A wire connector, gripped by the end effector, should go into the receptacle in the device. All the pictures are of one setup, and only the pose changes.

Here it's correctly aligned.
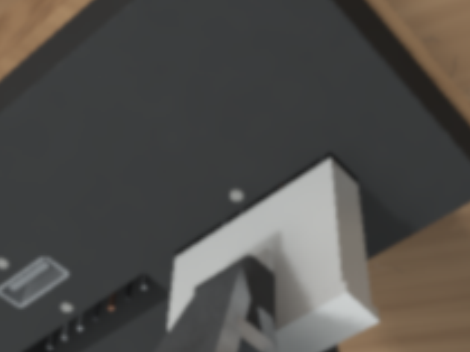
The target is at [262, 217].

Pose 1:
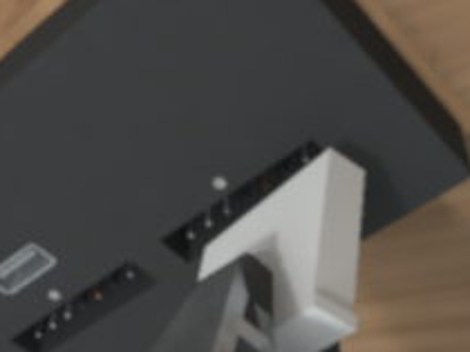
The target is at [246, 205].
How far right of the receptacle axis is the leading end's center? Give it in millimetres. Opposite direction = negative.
5

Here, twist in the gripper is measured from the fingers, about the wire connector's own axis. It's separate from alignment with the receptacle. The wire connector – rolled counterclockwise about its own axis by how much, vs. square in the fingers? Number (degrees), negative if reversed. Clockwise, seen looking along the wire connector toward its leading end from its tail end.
12

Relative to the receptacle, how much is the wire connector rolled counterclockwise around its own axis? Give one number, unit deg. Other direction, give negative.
12

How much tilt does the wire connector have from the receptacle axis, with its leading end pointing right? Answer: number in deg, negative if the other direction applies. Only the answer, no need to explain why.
7

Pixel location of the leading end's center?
[280, 210]

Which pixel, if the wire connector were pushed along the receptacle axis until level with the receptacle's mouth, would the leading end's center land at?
[279, 193]

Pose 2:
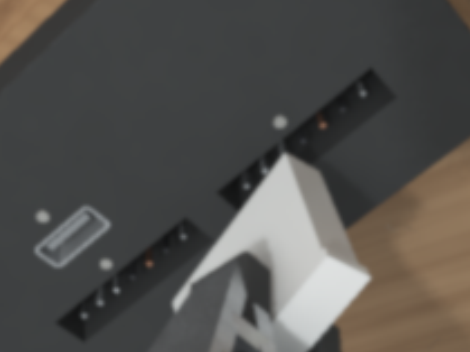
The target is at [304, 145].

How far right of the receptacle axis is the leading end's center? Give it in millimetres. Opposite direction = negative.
-13

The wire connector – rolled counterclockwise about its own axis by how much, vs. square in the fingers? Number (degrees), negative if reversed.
14

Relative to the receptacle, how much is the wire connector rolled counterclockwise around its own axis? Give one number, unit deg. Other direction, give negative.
14

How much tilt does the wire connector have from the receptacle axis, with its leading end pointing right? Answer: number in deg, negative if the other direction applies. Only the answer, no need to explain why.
-3

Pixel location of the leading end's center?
[243, 237]

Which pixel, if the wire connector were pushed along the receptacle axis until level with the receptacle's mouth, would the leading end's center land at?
[237, 203]

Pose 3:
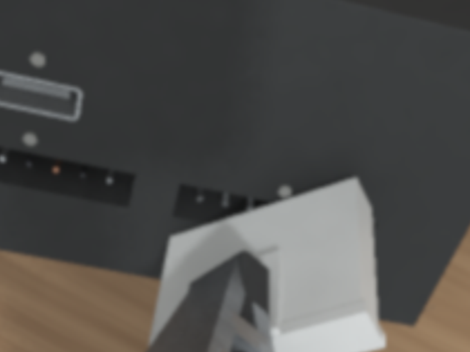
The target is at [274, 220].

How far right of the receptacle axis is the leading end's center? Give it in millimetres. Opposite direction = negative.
-1

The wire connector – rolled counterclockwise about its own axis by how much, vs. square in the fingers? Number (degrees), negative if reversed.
-15

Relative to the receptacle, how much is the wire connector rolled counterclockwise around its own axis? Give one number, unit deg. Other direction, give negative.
39

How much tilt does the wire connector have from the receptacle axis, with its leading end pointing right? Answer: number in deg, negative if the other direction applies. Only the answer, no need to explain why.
2

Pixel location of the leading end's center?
[268, 222]

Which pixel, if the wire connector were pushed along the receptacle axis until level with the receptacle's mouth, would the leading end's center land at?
[268, 211]

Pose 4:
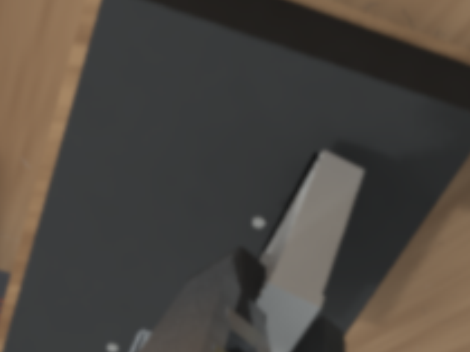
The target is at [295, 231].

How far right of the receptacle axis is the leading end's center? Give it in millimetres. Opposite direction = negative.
1

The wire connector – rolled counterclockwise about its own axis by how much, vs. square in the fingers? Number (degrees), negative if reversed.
30

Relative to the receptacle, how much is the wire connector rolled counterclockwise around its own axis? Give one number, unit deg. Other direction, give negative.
1

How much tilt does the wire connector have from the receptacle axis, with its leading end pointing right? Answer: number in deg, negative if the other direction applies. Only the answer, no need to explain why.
16

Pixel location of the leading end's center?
[304, 226]

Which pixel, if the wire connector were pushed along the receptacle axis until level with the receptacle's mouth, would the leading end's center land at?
[303, 215]

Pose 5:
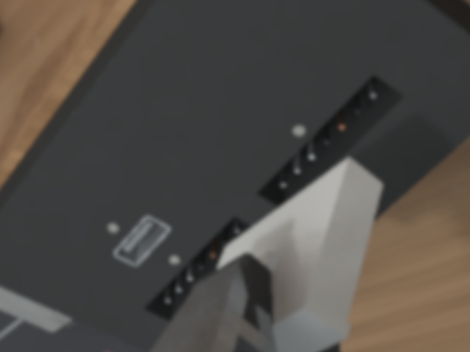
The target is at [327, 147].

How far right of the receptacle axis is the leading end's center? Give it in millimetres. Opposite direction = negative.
-5

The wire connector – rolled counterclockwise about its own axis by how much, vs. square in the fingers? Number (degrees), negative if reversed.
13

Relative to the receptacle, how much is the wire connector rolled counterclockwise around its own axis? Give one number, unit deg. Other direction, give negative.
-1

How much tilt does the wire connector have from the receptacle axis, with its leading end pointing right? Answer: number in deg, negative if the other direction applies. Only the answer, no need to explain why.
16

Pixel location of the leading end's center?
[298, 216]

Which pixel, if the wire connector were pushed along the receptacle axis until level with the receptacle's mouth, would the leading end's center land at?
[295, 132]

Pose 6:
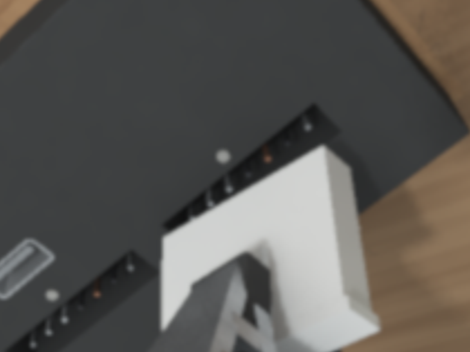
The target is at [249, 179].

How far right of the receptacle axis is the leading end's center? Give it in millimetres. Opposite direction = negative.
0

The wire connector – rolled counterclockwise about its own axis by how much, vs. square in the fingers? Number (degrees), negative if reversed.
-1

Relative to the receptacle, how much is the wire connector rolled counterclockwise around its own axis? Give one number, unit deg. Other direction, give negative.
0

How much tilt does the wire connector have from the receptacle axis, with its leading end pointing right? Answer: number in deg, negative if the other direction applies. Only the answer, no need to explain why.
5

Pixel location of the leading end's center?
[252, 202]

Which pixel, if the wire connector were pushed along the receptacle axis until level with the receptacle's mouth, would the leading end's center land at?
[248, 180]

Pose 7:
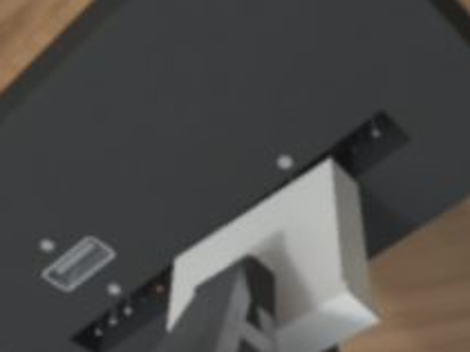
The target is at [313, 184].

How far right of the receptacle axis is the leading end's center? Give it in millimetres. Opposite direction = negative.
-8

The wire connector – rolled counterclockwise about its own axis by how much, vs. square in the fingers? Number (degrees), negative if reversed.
0

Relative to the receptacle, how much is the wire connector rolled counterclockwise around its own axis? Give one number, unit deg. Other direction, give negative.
-3

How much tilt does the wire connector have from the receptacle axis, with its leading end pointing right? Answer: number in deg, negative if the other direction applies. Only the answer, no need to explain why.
0

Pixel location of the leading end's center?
[262, 222]

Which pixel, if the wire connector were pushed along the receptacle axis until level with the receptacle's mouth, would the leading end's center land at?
[262, 221]
